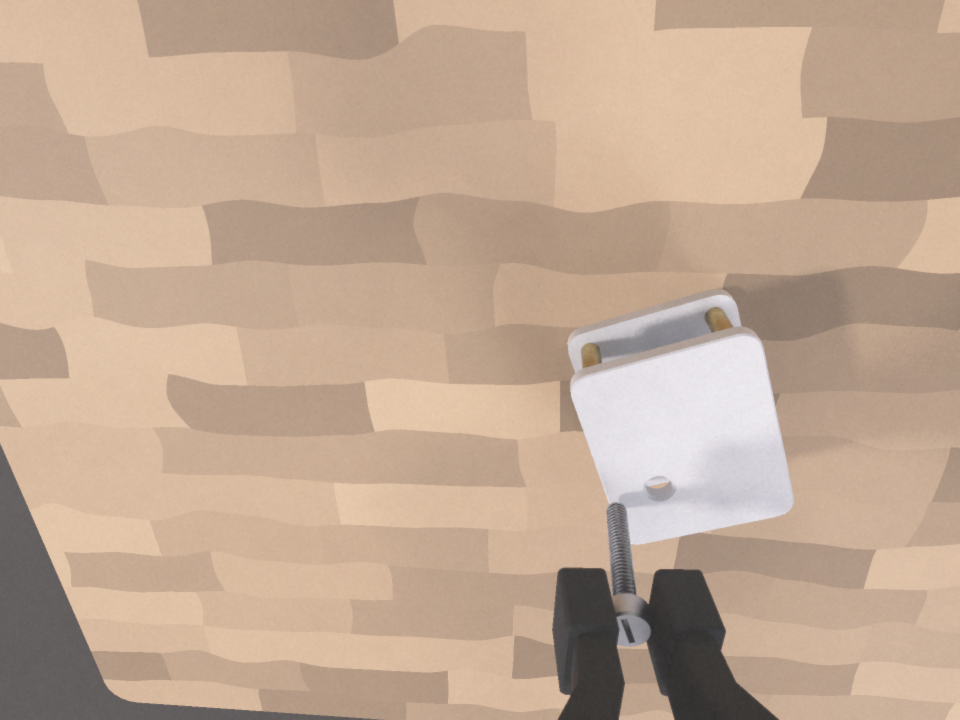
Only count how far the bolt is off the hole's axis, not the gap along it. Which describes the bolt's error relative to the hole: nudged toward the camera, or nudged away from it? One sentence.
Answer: It's nudged away from the camera.
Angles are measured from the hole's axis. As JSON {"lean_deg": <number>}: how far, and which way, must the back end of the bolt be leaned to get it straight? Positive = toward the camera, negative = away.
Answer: {"lean_deg": -2}
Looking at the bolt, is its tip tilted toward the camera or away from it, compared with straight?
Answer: away
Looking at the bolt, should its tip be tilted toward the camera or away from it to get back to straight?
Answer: toward
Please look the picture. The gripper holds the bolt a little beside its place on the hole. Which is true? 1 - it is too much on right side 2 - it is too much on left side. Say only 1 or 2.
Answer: 2
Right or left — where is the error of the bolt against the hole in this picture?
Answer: Left
